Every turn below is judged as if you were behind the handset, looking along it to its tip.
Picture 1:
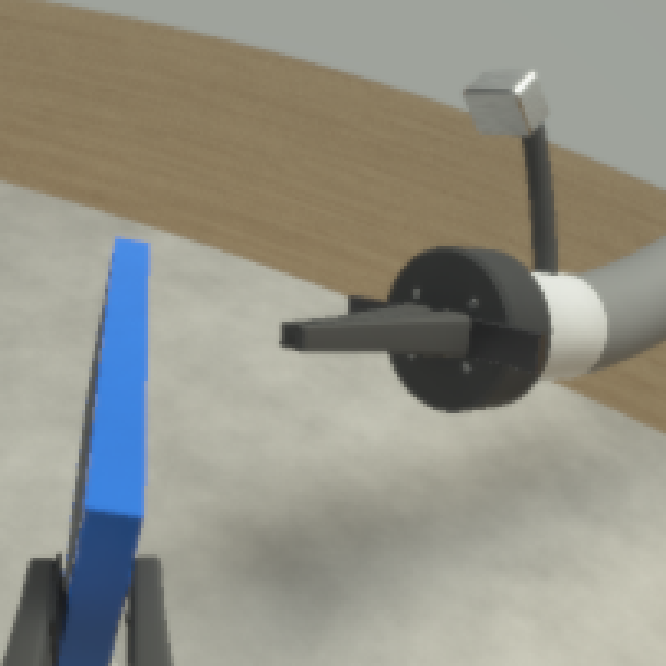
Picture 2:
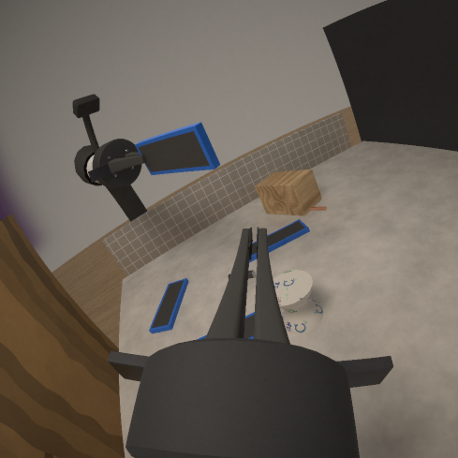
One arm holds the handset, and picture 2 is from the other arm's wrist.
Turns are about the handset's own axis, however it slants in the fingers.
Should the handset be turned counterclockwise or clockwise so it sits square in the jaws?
Counterclockwise
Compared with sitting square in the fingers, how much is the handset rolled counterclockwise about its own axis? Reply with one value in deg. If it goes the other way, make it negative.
-11
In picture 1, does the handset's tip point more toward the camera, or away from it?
Away
